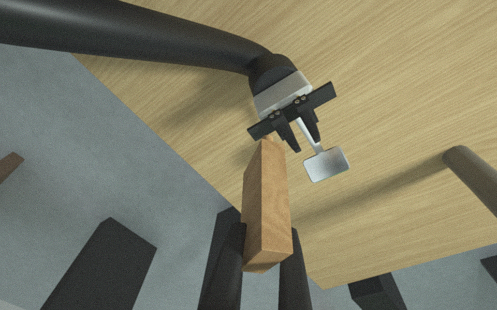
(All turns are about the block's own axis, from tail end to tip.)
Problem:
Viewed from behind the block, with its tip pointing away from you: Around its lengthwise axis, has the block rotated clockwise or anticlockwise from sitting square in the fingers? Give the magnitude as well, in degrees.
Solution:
clockwise, 22°
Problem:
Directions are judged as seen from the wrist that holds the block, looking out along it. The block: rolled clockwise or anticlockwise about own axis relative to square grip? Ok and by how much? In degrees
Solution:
clockwise, 22°
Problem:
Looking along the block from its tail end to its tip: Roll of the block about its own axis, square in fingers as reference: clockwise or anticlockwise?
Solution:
clockwise
